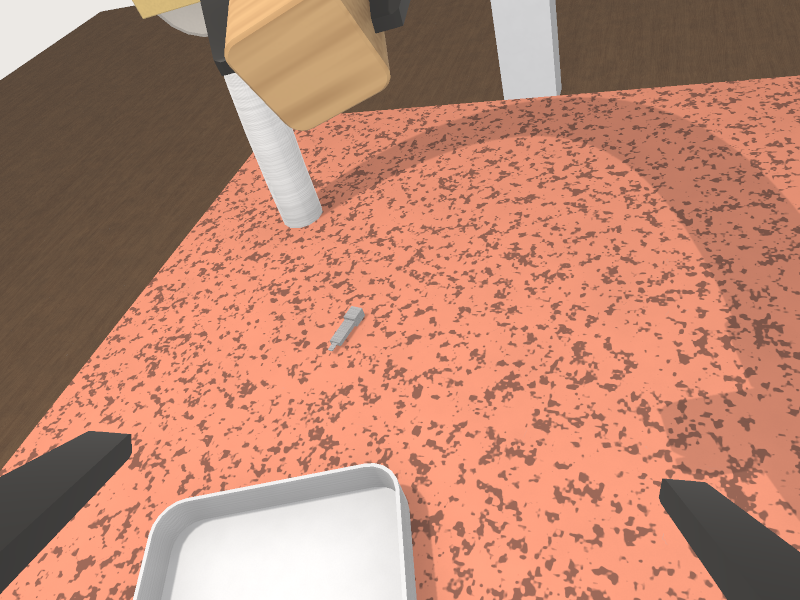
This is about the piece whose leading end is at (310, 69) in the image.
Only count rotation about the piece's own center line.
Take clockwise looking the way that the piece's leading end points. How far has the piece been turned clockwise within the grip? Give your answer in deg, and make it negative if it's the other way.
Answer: +16
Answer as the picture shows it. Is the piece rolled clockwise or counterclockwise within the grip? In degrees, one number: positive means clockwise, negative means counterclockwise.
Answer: -16
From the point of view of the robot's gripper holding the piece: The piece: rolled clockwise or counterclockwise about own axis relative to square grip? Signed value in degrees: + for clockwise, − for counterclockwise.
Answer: +16
